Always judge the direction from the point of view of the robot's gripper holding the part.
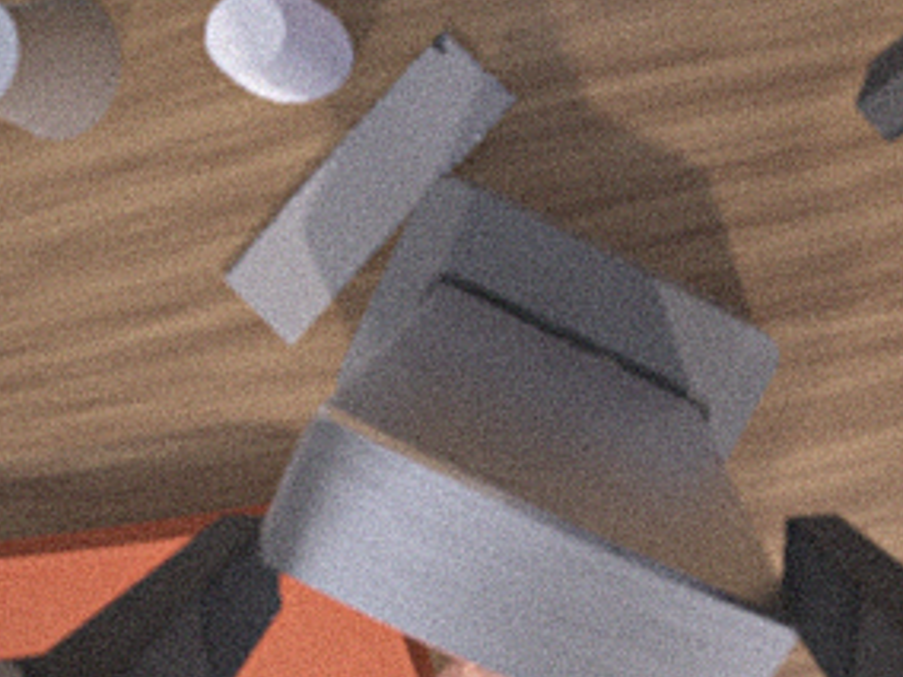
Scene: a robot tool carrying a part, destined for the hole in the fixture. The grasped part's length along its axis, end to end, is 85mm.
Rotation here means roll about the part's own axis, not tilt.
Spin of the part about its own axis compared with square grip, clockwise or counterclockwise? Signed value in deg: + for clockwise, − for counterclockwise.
26

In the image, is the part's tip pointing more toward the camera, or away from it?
away
